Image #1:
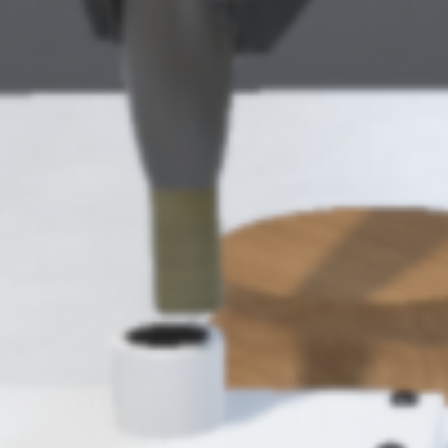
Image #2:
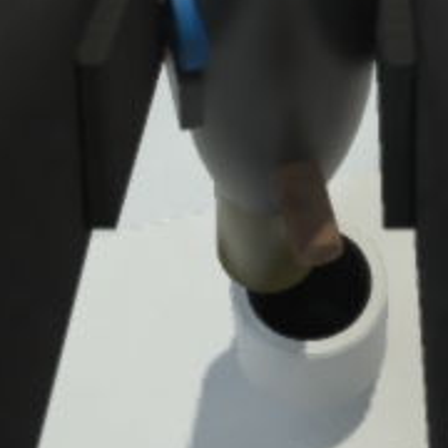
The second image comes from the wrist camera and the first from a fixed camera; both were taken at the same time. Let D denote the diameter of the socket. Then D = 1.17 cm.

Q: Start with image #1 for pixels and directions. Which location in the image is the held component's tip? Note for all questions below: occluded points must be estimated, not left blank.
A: [189, 309]
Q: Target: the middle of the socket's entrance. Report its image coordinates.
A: [167, 335]
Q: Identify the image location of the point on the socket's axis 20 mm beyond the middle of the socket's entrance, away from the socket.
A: [164, 203]
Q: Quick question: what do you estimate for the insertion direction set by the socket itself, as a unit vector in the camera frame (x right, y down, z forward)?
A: [0.00, 0.97, 0.24]
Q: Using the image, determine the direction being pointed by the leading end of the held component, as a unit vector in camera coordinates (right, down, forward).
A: [0.03, 0.99, 0.14]
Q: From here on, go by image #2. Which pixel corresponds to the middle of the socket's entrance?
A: [309, 281]
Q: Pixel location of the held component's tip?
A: [267, 245]
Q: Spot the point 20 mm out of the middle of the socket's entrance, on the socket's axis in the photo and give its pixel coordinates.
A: [304, 180]
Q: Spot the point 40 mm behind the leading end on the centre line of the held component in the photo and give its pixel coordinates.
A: [276, 41]
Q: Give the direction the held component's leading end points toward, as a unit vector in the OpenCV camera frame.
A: [-0.06, 0.58, 0.81]
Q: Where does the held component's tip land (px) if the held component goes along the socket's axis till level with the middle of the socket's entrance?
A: [269, 267]
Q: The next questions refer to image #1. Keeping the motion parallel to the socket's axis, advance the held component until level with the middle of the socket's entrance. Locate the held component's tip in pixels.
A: [189, 341]
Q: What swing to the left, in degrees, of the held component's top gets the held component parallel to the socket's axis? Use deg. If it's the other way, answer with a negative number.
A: -1.3
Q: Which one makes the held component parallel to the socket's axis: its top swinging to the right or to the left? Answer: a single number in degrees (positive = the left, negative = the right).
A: -1.3
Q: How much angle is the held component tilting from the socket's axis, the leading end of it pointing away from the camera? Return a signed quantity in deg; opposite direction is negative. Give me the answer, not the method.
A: -5.9
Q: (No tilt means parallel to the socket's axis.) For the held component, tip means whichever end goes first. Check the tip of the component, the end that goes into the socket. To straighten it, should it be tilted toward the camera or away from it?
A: Away from it
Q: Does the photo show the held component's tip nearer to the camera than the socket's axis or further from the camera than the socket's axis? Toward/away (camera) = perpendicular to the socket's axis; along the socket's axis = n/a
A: Nearer
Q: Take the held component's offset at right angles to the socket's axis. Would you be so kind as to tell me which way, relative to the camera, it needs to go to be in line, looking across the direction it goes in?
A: Away from the camera
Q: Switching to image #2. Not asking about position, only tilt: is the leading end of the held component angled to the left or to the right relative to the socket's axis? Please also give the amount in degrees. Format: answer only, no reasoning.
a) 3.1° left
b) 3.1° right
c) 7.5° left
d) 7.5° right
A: a
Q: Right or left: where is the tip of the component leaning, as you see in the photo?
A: left
